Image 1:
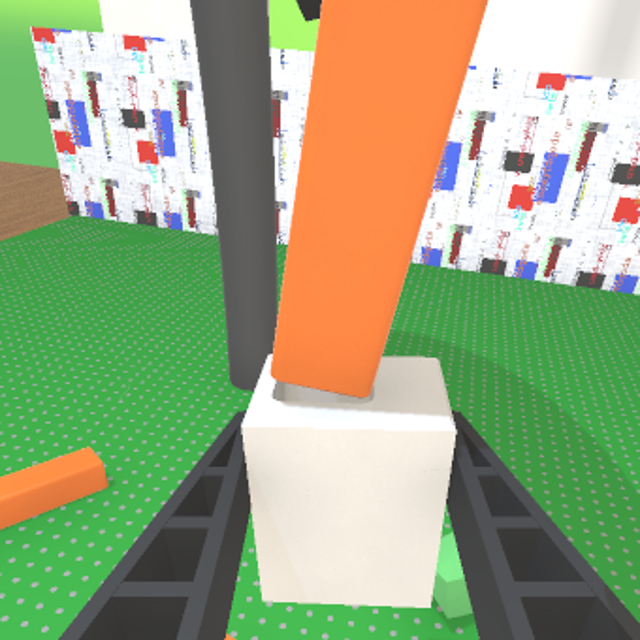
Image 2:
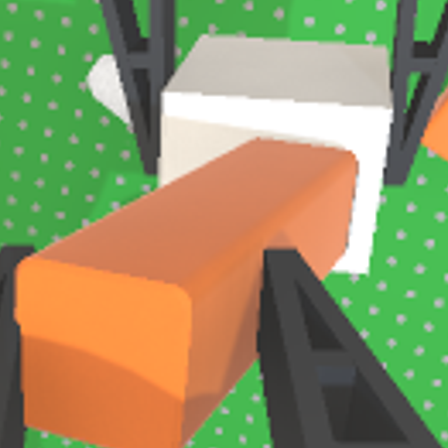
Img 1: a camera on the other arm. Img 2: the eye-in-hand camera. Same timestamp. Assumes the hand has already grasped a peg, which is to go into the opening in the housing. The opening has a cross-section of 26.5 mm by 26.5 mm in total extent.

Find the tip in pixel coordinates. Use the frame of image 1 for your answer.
(323, 363)

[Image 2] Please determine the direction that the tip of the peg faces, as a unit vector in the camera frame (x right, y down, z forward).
[0.41, -0.32, 0.85]

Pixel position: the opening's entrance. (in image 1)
(324, 379)

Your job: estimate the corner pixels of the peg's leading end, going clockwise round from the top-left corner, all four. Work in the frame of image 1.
(285, 331), (368, 349), (366, 399), (271, 380)

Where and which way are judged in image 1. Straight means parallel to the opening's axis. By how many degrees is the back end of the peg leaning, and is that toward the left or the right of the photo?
11°, toward the right.

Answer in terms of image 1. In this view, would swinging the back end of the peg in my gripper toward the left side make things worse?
No

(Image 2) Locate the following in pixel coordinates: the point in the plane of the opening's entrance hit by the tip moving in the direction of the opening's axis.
(297, 189)

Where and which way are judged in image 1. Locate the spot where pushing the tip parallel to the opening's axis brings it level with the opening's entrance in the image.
(323, 384)

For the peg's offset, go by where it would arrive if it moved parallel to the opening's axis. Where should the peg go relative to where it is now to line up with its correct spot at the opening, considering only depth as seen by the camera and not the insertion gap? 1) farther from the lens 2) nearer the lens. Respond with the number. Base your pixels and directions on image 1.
1

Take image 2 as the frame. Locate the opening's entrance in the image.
(295, 202)

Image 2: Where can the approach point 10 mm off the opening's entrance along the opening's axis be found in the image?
(293, 218)

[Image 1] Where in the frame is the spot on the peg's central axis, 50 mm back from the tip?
(368, 157)

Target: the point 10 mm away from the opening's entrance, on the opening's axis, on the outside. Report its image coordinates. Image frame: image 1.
(324, 344)

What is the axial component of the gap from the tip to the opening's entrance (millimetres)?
6.1 mm

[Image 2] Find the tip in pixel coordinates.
(296, 198)

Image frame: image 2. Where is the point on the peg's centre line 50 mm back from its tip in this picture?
(227, 254)

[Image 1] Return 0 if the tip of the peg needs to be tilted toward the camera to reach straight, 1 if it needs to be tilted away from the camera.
0

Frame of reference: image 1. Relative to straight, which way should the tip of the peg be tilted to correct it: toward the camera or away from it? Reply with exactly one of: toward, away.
toward
